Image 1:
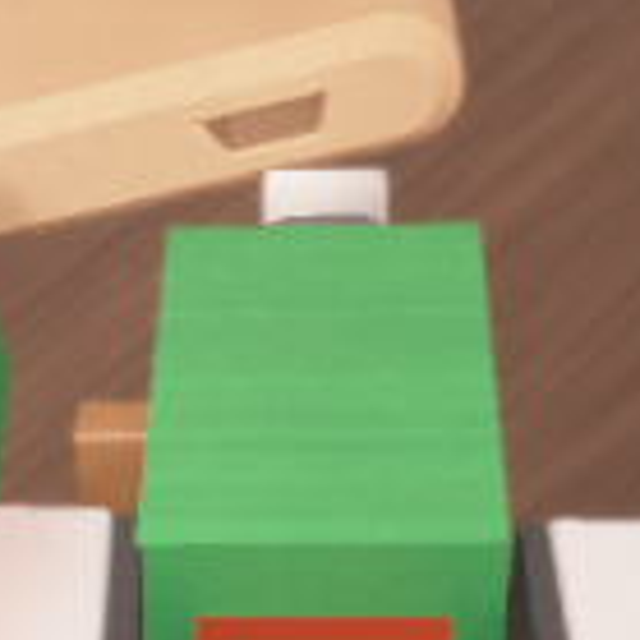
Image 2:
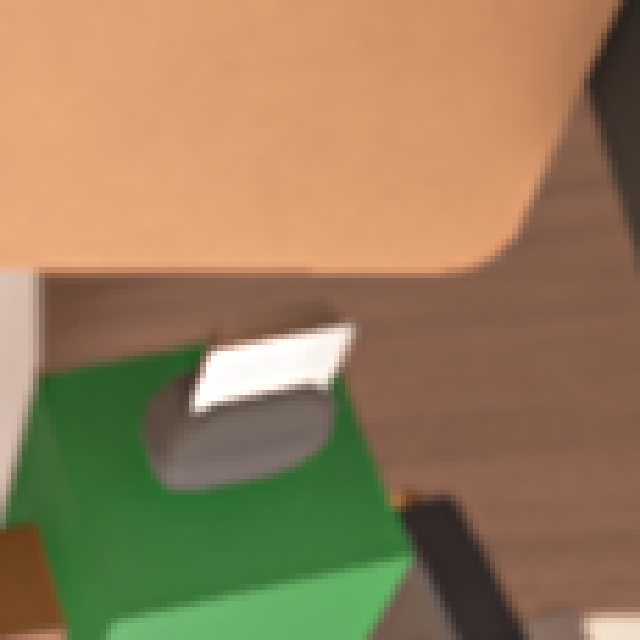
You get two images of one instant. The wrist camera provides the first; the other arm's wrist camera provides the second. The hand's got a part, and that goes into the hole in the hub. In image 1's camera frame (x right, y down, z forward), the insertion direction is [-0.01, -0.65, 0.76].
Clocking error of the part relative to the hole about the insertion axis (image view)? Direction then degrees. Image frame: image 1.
CW 13 deg
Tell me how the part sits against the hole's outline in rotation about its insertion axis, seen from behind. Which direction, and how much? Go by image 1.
Clockwise, 13 degrees
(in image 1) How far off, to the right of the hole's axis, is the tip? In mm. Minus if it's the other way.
+4.2
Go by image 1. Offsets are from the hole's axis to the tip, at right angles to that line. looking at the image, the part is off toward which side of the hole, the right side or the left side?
the right side
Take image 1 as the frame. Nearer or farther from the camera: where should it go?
farther
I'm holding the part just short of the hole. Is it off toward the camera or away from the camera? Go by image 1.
It's off toward the camera.
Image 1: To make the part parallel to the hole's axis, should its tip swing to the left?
Yes
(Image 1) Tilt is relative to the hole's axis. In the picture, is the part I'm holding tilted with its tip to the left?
No
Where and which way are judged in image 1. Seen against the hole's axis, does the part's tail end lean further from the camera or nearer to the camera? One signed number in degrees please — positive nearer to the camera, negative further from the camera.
-1
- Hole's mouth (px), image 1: (268, 128)
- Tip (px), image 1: (325, 182)
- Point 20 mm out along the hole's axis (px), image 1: (272, 269)
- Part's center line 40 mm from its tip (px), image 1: (324, 546)
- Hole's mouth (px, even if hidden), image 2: (226, 192)
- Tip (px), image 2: (277, 323)
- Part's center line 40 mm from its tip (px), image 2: (167, 596)
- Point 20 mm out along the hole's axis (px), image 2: (180, 364)
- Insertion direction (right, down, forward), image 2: [0.05, -0.64, -0.76]
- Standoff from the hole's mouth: 12.3 mm
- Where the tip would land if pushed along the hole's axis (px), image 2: (312, 214)
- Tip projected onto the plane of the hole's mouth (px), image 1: (320, 99)
